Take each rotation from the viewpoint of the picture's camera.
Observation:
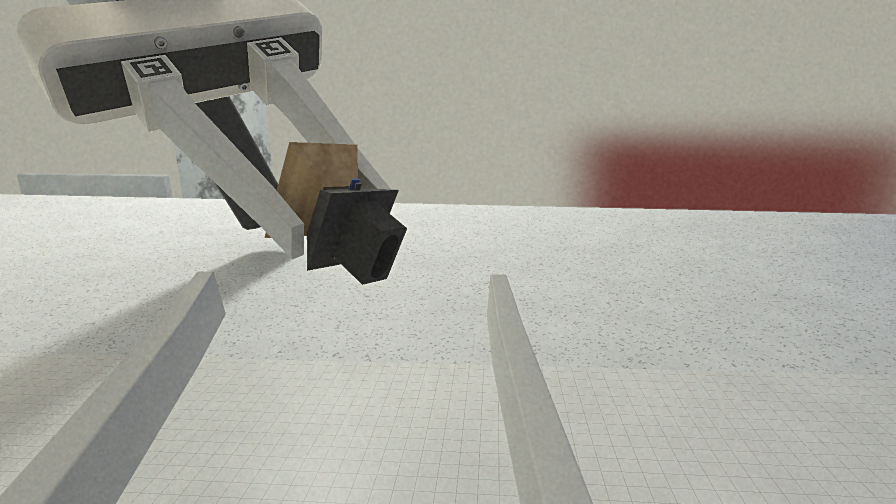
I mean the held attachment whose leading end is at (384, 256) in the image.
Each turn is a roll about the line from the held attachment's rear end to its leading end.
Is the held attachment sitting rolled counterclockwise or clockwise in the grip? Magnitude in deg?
20 degrees clockwise
